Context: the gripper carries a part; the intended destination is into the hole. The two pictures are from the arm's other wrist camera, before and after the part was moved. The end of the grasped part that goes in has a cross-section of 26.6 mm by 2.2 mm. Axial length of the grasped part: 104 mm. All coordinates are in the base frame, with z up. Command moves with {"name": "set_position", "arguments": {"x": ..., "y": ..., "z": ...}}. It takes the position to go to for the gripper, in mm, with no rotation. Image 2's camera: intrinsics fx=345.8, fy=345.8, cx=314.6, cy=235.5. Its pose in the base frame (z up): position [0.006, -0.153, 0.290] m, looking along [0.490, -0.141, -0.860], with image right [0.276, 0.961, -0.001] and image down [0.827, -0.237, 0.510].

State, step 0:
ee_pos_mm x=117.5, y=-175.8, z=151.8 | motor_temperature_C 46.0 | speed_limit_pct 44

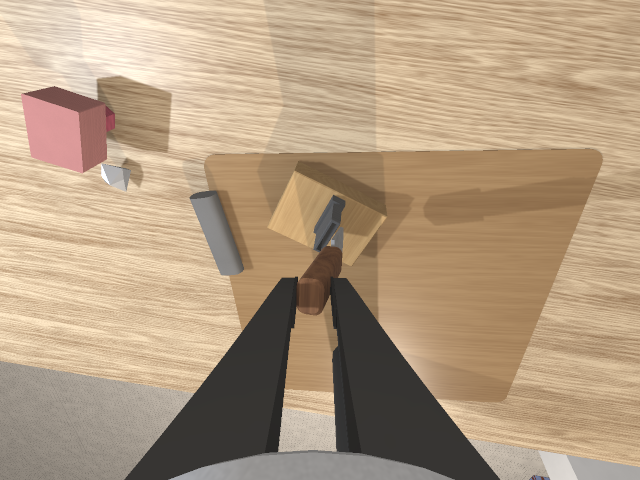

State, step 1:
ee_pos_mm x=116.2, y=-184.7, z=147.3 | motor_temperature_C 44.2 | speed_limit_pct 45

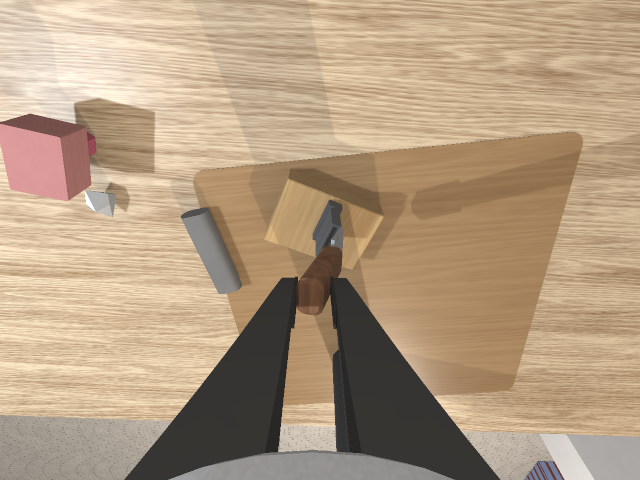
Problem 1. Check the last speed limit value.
45%
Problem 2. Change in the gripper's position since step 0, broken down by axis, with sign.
x=-1.3, y=-8.9, z=-4.5
